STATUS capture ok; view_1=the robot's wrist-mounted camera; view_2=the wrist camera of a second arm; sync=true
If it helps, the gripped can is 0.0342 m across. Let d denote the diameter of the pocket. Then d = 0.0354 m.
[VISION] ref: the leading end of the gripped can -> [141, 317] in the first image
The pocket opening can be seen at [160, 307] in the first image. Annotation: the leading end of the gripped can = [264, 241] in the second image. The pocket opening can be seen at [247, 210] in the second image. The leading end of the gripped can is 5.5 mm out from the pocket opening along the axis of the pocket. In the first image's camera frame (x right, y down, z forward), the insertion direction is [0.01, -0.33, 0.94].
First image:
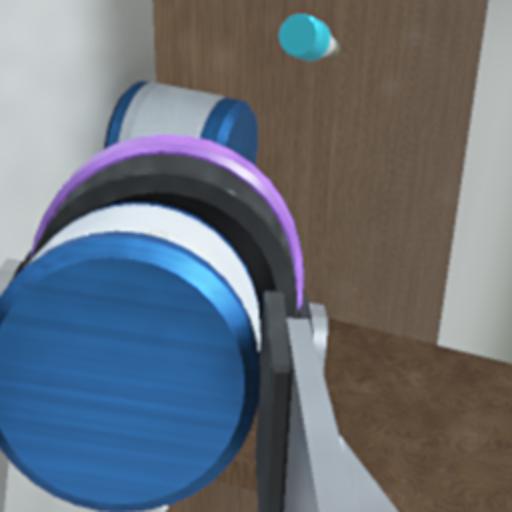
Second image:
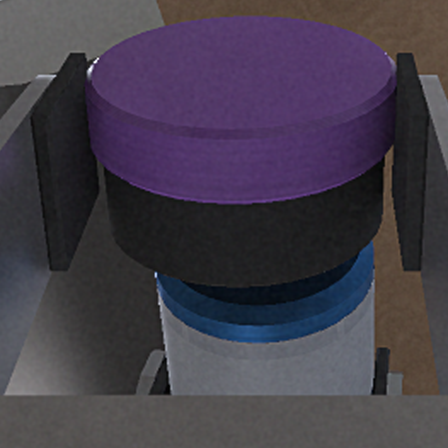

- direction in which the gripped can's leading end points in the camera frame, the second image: [-0.02, -0.87, -0.49]
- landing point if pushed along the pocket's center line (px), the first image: [144, 306]
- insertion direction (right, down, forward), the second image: [0.00, -0.91, -0.41]
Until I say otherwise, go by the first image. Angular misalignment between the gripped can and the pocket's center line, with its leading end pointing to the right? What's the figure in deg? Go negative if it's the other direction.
+2
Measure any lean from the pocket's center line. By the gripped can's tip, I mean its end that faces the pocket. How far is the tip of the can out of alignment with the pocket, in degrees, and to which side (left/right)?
2 degrees, right
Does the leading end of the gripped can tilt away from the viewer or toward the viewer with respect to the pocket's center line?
away
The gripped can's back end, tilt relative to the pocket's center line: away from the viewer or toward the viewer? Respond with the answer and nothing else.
toward
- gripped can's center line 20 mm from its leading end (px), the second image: [270, 338]
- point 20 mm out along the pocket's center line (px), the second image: [250, 317]
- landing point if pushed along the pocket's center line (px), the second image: [263, 210]
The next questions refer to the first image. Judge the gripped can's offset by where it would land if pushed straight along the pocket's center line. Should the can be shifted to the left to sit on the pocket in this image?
No
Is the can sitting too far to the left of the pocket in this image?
Yes
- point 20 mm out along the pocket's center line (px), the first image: [152, 352]
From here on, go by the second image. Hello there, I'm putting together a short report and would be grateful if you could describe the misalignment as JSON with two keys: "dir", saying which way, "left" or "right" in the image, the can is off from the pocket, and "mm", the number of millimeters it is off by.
{"dir": "right", "mm": 2.5}
